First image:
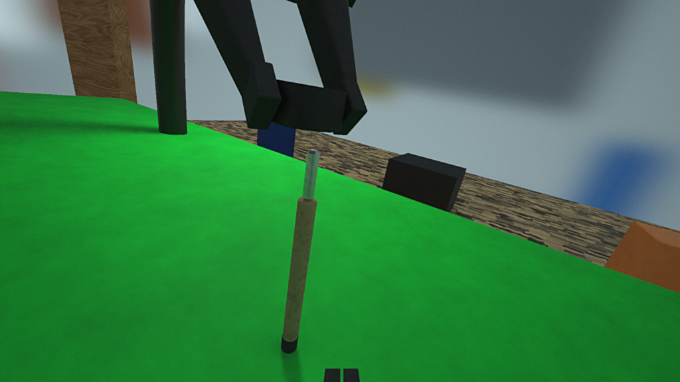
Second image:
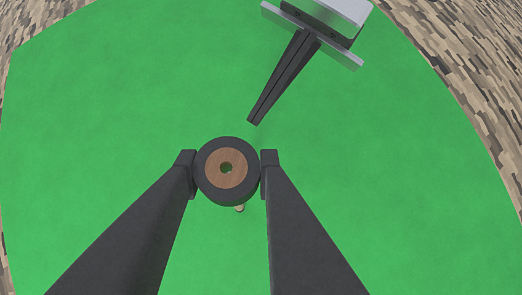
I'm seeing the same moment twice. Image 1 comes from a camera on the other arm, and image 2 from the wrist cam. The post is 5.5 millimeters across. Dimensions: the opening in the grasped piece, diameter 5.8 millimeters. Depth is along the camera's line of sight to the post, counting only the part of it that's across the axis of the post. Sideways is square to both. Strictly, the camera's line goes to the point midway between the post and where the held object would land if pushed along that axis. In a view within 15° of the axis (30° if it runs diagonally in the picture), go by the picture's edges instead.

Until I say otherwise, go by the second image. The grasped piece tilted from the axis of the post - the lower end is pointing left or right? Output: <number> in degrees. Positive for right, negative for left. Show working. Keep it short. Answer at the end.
Lower end at [229, 176]
10 mm back along its center line: [227, 171]
If it were straight, that would be at [227, 171]
The difference has a component of 0.0 px right
At about 2.15 px/mm, that's 0.0 / 2.15 = 0.0 mm
Its rear end leans asin(0.0 / 10) = 0° that way
Answer: 0

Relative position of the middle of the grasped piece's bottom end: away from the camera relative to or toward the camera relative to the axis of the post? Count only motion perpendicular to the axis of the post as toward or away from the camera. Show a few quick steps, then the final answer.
The second image: lower end at [229, 176], post at [225, 173]
The first image: lower end at [305, 125], post at [314, 150]
Let g be the gap along the axis, d the offset away from the second image's camera, and s the offset to the right in the second image
s ≈ 1.4 mm
In the second image it looks -2.2 mm out along the axis: 0.3 g + 0.95 d - 0.02 s = -2.2
In the first image it looks 9.9 mm out along the axis: 0.98 g - 0.14 d - 0.17 s = 9.9
Solving: g = 9.6 mm, d = -5.3 mm
Answer: Toward
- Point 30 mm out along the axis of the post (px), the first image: [323, 75]
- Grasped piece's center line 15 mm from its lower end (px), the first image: [309, 87]
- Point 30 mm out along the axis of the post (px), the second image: [217, 154]
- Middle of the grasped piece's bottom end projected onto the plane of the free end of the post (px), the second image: [231, 181]
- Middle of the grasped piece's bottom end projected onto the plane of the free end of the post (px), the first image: [302, 147]

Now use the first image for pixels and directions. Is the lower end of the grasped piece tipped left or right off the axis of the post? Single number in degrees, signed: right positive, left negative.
0

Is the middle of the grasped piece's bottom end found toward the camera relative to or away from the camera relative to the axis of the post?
Away

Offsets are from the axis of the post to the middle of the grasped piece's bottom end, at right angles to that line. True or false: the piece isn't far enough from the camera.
False
